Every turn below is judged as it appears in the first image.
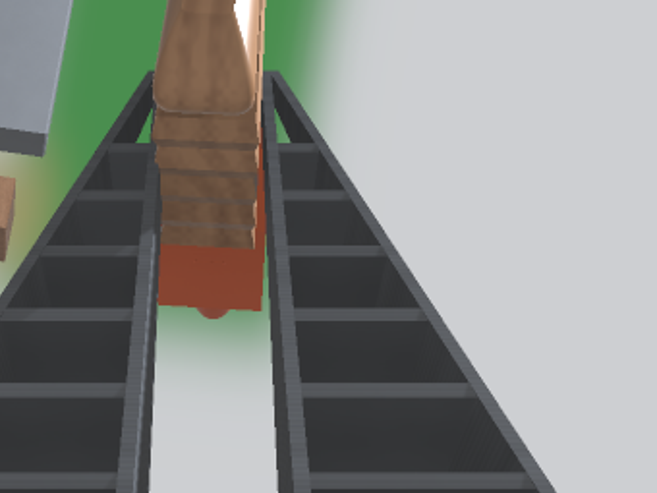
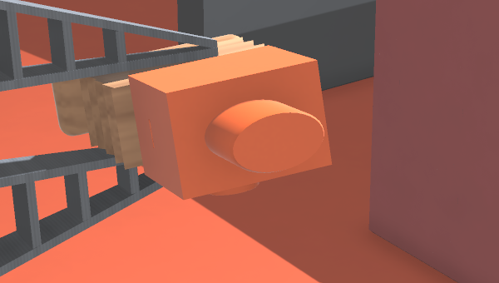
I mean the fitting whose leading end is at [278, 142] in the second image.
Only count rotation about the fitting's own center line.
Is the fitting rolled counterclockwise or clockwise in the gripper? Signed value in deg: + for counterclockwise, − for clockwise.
-4
